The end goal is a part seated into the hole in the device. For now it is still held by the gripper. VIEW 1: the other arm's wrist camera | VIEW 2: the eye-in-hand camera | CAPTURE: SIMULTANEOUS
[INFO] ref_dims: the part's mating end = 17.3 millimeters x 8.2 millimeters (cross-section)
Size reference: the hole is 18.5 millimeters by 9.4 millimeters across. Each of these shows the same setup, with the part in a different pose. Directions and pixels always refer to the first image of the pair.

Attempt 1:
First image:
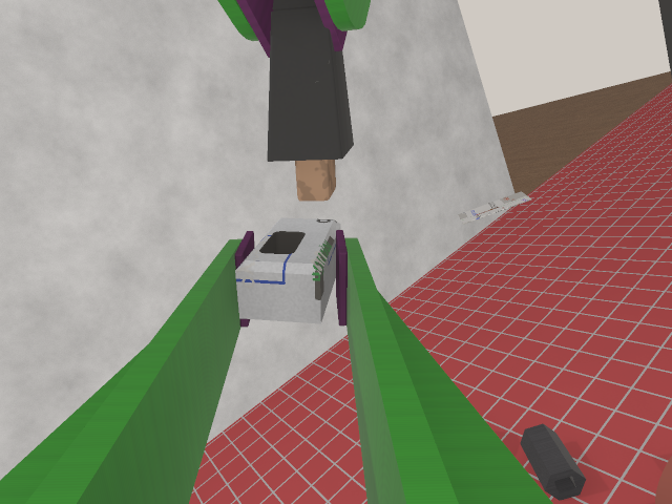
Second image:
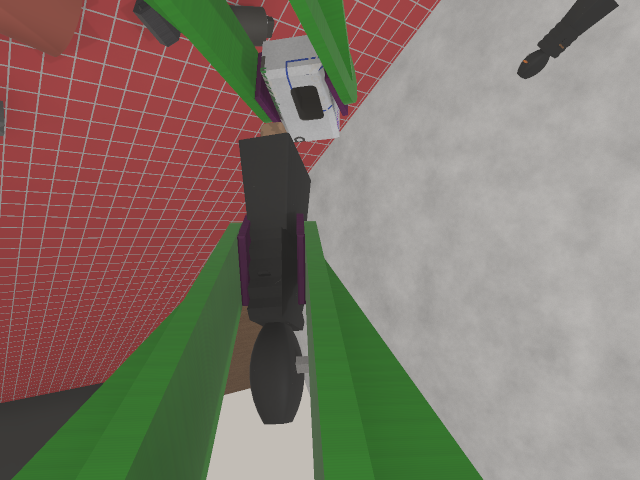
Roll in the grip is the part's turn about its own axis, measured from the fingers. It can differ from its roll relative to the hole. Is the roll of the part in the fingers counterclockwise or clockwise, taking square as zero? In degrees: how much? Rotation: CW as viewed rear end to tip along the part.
14° counterclockwise

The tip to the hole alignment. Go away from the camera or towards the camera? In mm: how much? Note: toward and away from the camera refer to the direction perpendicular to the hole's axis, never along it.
4 mm away

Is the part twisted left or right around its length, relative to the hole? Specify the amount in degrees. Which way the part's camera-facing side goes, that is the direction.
1° right

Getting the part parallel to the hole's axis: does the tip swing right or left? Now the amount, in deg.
2° left

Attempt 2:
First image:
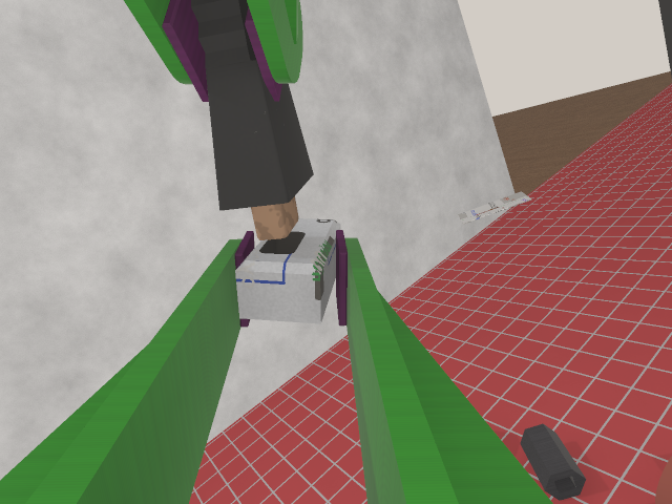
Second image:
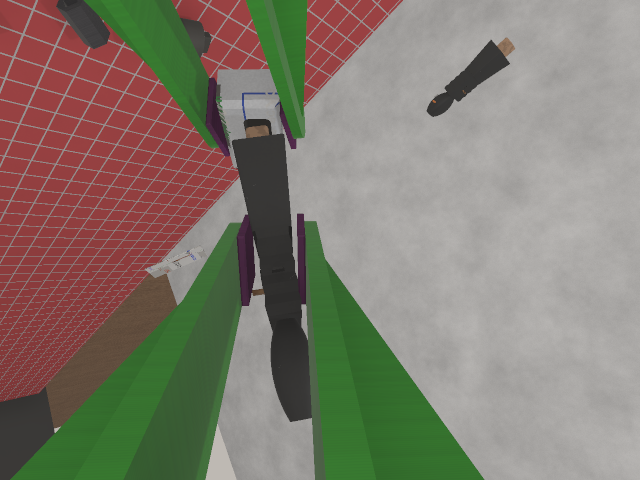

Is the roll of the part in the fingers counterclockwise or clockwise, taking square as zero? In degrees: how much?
0°

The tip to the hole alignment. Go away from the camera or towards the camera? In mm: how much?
3 mm away

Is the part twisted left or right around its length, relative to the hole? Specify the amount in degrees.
0°

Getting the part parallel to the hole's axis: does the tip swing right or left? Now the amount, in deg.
8° left

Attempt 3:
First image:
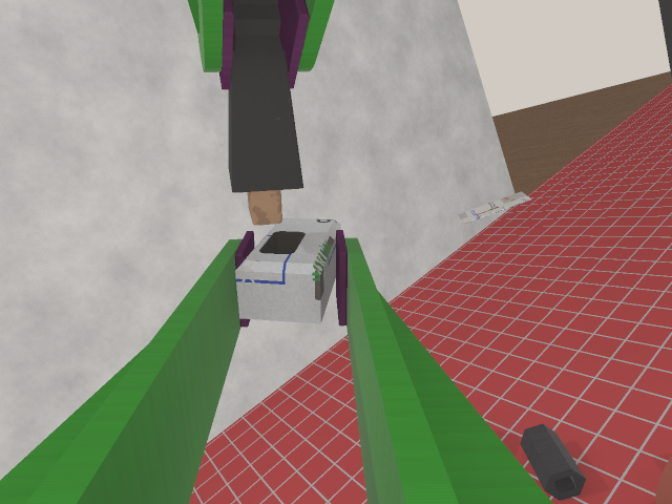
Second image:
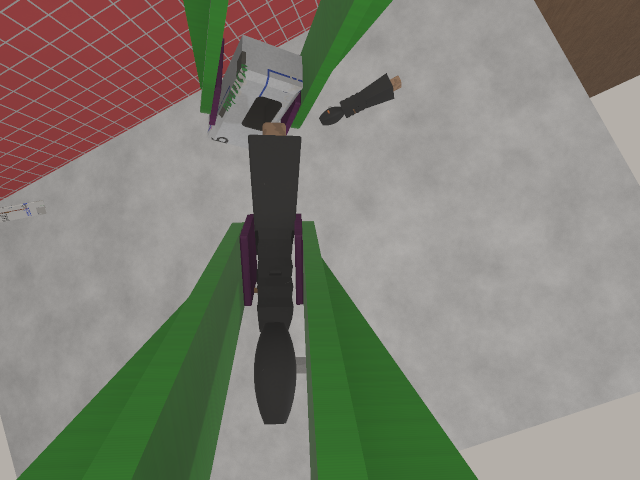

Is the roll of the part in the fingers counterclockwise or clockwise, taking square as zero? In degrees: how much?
4° clockwise

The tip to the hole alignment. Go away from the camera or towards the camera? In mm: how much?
2 mm towards

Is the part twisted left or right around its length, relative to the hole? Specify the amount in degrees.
22° right

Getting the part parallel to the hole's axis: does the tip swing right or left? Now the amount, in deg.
0°

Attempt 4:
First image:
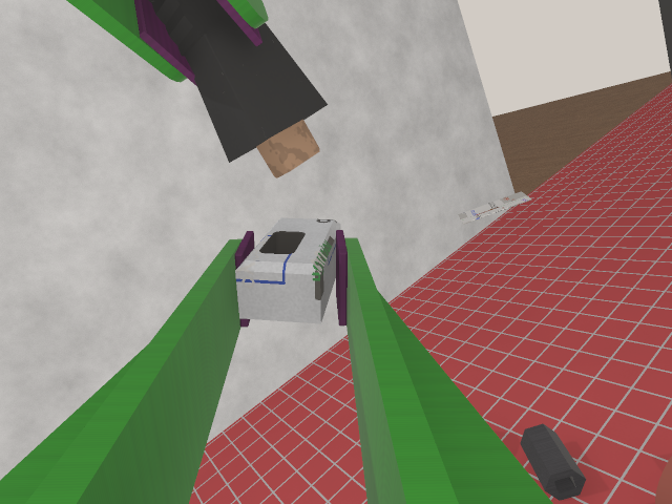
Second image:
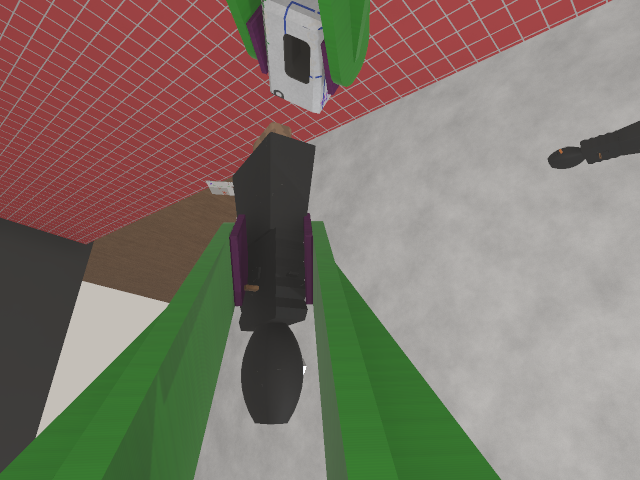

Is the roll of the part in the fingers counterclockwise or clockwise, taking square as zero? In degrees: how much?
30° clockwise

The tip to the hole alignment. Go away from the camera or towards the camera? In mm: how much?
20 mm towards

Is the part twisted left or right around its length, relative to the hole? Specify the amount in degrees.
30° left

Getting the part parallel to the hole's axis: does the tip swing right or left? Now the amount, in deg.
29° left

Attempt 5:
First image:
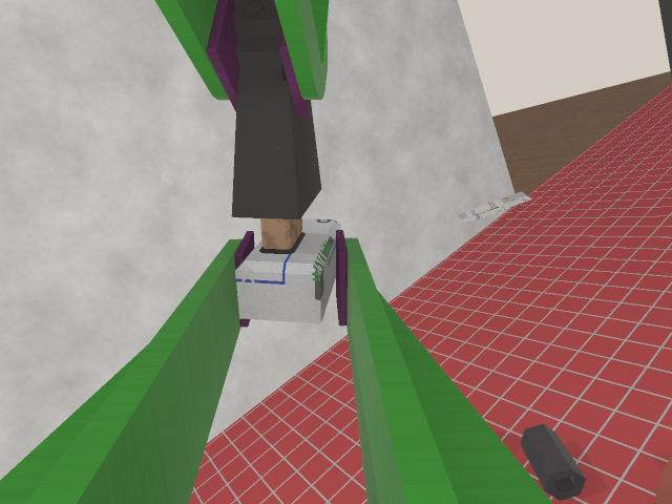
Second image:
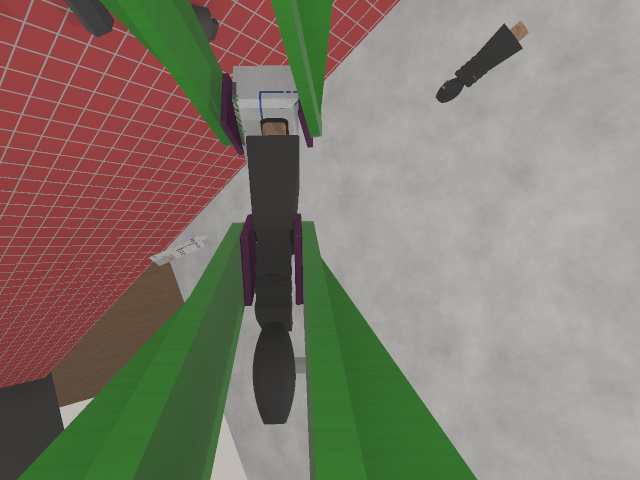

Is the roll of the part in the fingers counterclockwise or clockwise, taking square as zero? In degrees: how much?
0°

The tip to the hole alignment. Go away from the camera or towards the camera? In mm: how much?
0 mm

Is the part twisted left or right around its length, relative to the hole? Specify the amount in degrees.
0°

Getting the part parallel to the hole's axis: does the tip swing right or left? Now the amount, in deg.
0°
